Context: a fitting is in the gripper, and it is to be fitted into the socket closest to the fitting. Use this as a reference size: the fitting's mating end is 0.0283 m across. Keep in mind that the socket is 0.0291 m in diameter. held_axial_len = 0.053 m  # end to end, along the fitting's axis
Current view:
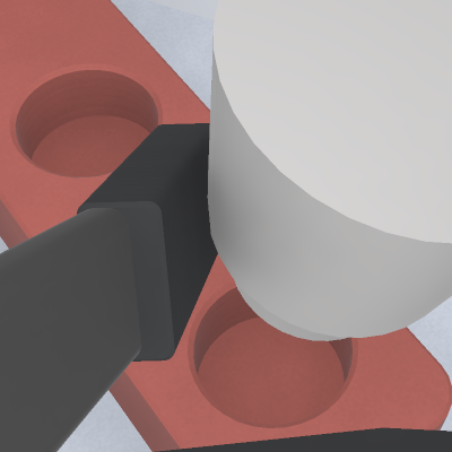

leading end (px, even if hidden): (314,262)
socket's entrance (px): (274,345)
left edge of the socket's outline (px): (194,338)
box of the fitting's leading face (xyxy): [232, 193, 391, 339]
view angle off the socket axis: 25°
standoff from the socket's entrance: 24.6 mm
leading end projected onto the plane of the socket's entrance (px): (305,330)
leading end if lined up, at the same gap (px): (279,279)
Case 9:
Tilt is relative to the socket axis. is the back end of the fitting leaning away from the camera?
no
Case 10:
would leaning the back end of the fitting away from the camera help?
yes
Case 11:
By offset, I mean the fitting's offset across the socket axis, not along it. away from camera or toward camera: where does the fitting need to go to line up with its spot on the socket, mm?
toward camera, 3.7 mm
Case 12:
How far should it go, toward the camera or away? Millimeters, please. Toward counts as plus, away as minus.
+3.7 mm
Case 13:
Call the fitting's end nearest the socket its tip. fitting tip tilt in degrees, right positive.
-10
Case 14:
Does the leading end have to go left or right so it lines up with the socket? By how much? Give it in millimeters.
left, 5.3 mm
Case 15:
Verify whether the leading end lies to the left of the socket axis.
no
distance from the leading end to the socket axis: 6.5 mm
